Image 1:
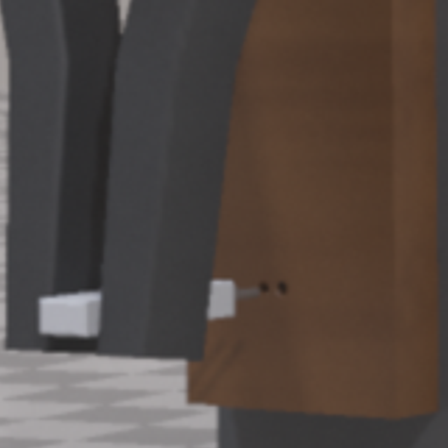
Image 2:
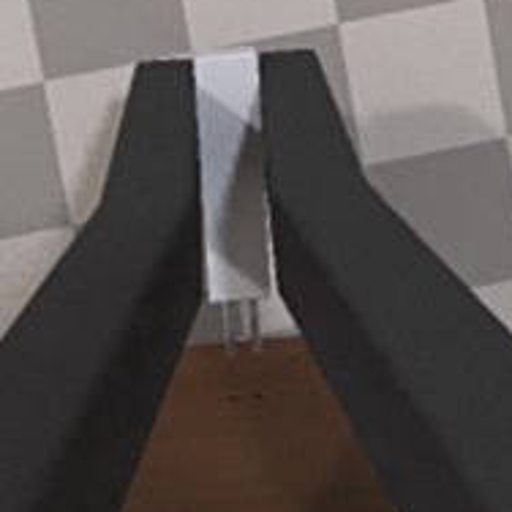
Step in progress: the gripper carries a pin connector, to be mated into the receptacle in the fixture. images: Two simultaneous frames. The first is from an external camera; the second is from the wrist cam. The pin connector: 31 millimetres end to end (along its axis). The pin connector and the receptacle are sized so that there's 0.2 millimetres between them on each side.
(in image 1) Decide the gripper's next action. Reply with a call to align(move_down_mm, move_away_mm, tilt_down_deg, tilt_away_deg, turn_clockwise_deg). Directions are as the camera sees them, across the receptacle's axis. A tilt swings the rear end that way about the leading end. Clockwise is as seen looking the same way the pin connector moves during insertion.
align(0.0, 0.0, 0, 0, 0)

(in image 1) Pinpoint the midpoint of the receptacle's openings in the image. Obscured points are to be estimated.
(272, 288)

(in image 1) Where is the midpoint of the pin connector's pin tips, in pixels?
(246, 292)

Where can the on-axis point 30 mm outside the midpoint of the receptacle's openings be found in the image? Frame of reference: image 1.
(92, 312)

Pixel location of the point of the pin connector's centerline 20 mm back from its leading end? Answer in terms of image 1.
(127, 308)

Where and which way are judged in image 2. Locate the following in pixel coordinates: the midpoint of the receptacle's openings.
(246, 395)

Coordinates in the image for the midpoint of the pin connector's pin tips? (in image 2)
(244, 353)

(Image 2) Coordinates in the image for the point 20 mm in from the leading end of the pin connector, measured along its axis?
(231, 156)

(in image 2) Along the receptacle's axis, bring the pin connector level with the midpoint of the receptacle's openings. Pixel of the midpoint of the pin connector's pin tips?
(246, 395)

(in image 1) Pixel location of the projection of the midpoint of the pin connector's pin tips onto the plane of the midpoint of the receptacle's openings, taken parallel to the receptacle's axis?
(272, 288)
